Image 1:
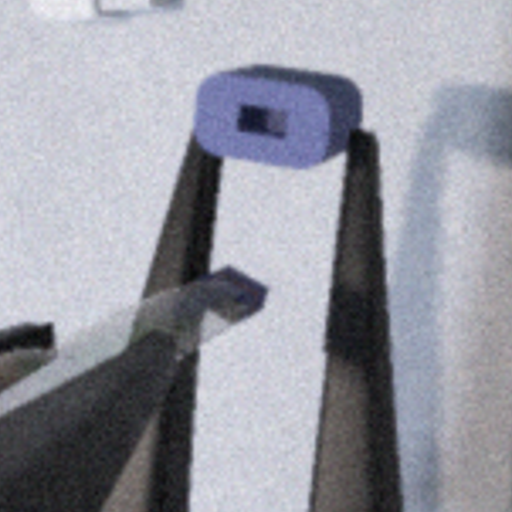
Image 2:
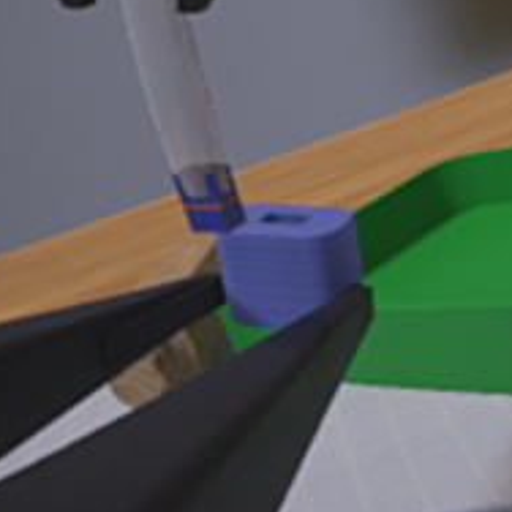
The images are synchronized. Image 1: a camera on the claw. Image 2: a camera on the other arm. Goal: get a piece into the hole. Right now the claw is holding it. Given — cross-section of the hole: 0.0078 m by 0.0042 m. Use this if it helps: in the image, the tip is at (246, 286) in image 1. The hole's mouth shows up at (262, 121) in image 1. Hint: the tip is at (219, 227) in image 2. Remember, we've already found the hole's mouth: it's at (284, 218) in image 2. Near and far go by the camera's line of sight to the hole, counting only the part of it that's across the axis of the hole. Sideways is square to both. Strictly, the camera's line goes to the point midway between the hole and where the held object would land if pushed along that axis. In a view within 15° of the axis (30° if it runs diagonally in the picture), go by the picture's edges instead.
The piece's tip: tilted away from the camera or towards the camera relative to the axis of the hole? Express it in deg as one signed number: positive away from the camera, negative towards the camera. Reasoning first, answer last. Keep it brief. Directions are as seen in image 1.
If it were straight, the piece would be seen about 28° from end-on
It's seen about 37° from end-on
Its tail end leans 37 - 28 = 9° away from the camera, so its tip points towards the camera
Answer: -9
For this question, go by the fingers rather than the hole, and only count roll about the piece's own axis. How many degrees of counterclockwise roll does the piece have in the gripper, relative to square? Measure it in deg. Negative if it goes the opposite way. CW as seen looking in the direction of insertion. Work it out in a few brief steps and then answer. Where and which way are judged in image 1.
Across its tip, its midline runs from (226, 275) to (267, 298)
Square in the fingers, that would run from (225, 284) to (268, 289)
So it's rolled about 23° clockwise
Answer: -23
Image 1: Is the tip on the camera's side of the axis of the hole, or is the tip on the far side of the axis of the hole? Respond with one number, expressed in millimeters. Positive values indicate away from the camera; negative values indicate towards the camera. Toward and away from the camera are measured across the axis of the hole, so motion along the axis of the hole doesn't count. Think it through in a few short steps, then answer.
Image 1: tip at (246, 286), hole at (262, 121)
Image 2: tip at (219, 227), hole at (284, 218)
Let g be the gap along the axis, d the offset away from image 1's camera, and s the offset downward in image 1
s ≈ 20.4 mm
In image 1 it looks 10.2 mm out along the axis: 0.4 g + 0.91 d - 0.13 s = 10.2
In image 2 it looks -0.2 mm out along the axis: 0.94 g - 0.03 d - 0.33 s = -0.2
Solving: g = 7.3 mm, d = 10.9 mm
Answer: 10.9
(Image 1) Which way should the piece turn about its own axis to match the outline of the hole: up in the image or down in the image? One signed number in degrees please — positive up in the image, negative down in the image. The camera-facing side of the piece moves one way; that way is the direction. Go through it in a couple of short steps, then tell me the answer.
Across its tip, its midline runs from (226, 275) to (267, 298)
Matched to the hole, that would run from (225, 281) to (268, 292)
So it's rolled about 15° down in the image
Answer: 15
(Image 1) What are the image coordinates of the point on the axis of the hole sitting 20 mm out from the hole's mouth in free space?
(205, 140)
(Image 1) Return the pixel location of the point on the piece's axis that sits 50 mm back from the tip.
(12, 398)
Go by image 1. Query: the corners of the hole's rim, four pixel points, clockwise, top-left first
(239, 103), (288, 110), (285, 139), (237, 131)
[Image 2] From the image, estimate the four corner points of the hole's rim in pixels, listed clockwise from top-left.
(256, 222), (268, 212), (313, 215), (302, 224)
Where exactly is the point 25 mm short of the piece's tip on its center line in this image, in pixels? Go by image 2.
(162, 41)
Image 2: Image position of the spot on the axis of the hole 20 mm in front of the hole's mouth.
(268, 91)
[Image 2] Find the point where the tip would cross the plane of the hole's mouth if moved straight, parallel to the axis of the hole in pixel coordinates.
(228, 279)
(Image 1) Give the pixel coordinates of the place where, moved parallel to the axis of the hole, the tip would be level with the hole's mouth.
(265, 274)
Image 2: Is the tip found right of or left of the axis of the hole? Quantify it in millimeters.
left, 9.5 mm
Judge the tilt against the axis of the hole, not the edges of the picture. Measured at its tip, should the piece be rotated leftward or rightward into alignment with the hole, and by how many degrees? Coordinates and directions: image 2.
Leftward, 9°
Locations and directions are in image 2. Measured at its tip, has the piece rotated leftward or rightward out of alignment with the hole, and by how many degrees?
Rightward, 9°
